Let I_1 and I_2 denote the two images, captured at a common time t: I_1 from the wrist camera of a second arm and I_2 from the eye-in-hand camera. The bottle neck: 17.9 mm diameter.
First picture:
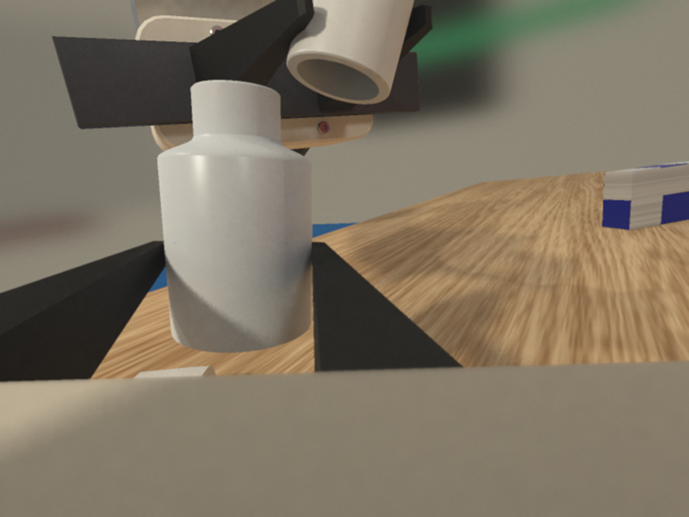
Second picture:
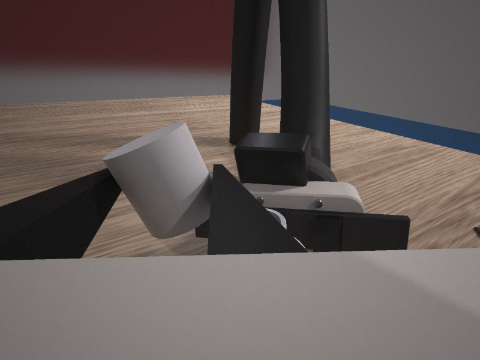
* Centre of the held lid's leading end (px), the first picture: x=338, y=81
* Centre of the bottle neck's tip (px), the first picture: x=237, y=92
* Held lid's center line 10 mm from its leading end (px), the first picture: x=349, y=36
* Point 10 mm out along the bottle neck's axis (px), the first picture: x=235, y=39
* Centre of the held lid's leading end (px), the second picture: x=186, y=213
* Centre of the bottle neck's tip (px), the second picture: x=256, y=222
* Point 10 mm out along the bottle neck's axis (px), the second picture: x=254, y=193
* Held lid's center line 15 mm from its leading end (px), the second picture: x=163, y=172
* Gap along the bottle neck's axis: 4 mm
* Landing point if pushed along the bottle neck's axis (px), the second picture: x=188, y=224
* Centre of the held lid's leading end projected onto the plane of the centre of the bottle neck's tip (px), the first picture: x=337, y=102
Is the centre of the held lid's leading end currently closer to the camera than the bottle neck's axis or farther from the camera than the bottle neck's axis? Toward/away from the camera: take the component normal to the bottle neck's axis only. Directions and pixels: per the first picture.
Farther
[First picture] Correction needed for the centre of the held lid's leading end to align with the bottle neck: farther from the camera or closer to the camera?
Closer
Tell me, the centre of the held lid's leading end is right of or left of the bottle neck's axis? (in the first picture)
Right
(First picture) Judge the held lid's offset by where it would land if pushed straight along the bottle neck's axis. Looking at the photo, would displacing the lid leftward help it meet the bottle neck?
Yes
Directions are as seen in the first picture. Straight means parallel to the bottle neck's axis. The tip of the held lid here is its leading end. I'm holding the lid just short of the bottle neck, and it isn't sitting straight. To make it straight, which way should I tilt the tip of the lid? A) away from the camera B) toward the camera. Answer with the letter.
A
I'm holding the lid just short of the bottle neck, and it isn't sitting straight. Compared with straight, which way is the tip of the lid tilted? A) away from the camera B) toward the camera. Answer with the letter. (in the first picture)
B
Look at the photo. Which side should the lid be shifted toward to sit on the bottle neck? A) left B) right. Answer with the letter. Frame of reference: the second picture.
B
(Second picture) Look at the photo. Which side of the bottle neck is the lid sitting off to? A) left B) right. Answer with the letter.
A
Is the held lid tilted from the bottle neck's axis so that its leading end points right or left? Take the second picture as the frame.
Right
